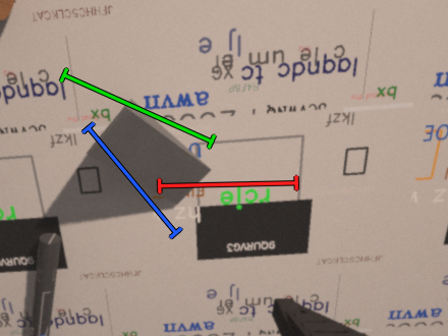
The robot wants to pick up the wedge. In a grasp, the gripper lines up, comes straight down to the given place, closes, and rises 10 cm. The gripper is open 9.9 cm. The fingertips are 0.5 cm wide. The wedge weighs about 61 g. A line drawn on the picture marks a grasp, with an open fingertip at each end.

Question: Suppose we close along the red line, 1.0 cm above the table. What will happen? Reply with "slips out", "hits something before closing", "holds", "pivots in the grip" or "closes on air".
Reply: hits something before closing
